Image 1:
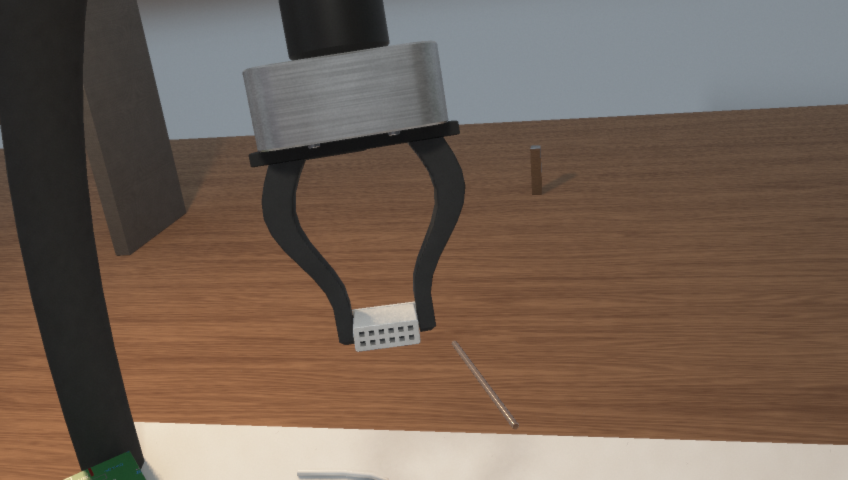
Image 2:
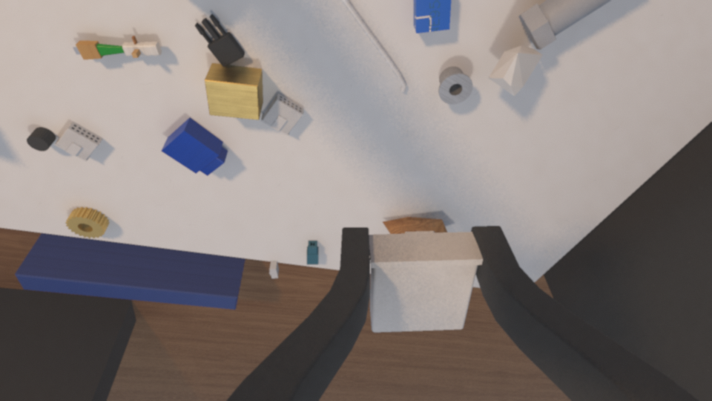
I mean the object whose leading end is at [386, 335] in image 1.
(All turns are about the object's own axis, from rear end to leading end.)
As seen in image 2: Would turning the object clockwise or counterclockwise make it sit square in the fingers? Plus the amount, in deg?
2.4° clockwise
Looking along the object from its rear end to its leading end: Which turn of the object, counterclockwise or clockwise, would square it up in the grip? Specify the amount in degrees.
2.4° clockwise
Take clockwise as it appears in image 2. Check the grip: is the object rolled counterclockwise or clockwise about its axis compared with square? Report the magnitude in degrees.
2.4° counterclockwise
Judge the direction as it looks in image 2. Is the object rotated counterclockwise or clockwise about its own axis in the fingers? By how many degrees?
2.4° counterclockwise
